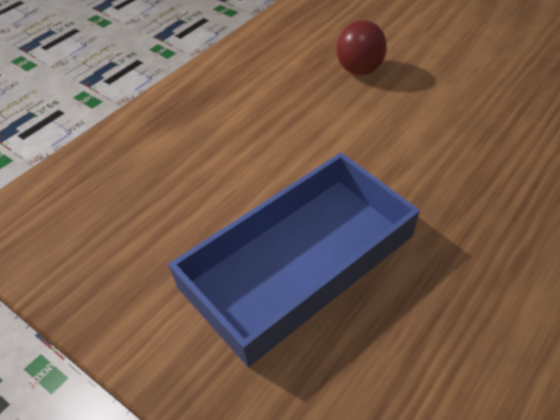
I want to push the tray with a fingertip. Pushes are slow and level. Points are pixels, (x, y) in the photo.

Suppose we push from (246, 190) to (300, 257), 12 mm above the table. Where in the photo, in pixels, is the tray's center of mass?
(299, 253)

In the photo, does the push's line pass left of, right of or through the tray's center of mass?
Through it

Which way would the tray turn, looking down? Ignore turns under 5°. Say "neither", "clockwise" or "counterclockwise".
neither
